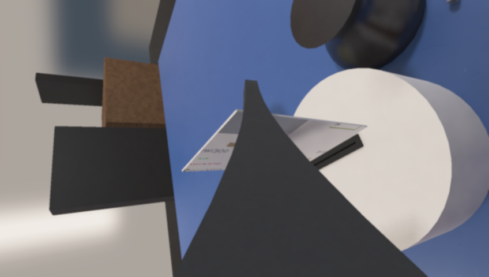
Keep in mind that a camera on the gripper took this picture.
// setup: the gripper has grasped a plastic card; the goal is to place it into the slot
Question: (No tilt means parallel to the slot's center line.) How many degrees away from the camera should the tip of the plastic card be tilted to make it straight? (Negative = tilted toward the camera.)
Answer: -5°

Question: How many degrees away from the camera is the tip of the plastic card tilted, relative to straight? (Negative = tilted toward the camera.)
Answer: 5°

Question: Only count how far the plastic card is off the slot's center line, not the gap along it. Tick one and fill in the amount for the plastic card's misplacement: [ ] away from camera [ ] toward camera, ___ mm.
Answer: Toward camera, 41 mm

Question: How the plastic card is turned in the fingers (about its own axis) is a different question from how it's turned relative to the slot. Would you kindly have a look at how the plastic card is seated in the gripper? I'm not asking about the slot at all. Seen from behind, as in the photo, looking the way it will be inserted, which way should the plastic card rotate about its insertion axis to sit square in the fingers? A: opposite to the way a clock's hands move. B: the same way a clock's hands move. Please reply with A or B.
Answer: A

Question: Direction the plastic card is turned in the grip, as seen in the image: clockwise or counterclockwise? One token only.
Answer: clockwise

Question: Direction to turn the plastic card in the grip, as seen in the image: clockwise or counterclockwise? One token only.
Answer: counterclockwise

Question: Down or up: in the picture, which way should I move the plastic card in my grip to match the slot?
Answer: down

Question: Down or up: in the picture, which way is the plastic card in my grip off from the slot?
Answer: up

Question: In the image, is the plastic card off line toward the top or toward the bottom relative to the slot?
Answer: Toward the top

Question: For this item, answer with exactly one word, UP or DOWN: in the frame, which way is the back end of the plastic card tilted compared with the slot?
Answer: UP

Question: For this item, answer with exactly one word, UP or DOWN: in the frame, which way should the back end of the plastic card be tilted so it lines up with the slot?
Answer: DOWN

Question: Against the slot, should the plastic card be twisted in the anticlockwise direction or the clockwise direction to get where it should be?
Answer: clockwise

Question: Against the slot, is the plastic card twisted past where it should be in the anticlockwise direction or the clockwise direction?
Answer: anticlockwise

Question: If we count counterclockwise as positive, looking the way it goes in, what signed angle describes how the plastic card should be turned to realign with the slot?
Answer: -2°
